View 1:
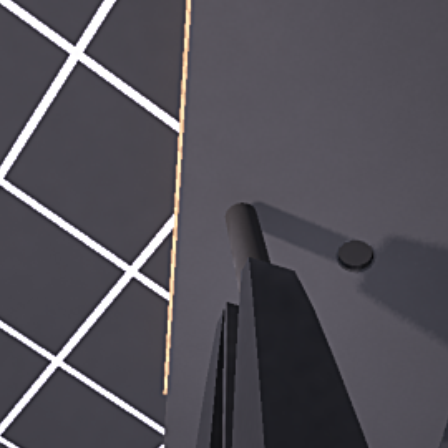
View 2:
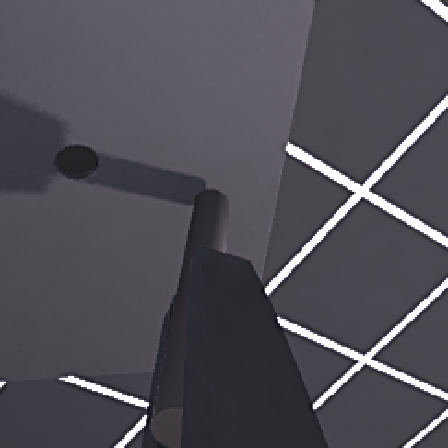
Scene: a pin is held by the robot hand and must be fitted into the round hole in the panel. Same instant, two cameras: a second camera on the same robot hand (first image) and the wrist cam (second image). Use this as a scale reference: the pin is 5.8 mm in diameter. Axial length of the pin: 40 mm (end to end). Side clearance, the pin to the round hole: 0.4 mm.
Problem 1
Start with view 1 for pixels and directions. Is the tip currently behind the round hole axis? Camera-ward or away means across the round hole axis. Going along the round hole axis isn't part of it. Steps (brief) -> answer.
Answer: View 1: tip at (241, 215), round hole at (355, 256)
View 2: tip at (211, 204), round hole at (76, 163)
Let g be the gap along the axis, d the offset away from view 1's camera, and s the offset to the right in view 1
s ≈ -21.1 mm
In view 1 it looks -8.6 mm out along the axis: 0.58 g + 0.8 d + 0.14 s = -8.6
In view 2 it looks 6.2 mm out along the axis: 0.56 g - 0.82 d + 0.11 s = 6.2
Solving: g = 2.4 mm, d = -8.8 mm
Final answer: no

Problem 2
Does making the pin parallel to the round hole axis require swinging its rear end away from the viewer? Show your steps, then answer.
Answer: If it were straight, the pin would be seen about 32° from end-on
It's seen about 38° from end-on
Its rear end leans 38 - 32 = 6° away from the viewer, so its tip points toward the viewer
Final answer: no

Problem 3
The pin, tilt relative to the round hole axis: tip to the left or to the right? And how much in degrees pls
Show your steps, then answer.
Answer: Tip at (241, 215)
10 mm back along its center line: (249, 253)
If it were straight, that would be at (233, 248)
The difference has a component of 15.7 px to the right
At about 6.08 px/mm, that's 15.7 / 6.08 = 2.6 mm
Its rear end leans asin(2.6 / 10) = 15° that way, so its tip points to the left
Final answer: 15° left
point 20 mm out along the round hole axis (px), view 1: (367, 337)
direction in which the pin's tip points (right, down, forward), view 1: [-0.13, -0.41, 0.90]
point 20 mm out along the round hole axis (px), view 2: (72, 254)
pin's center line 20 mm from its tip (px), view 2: (199, 288)
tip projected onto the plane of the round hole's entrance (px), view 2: (209, 195)
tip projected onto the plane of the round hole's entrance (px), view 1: (242, 209)

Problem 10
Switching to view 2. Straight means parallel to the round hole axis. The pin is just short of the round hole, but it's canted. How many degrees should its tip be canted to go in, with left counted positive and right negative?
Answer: +15°
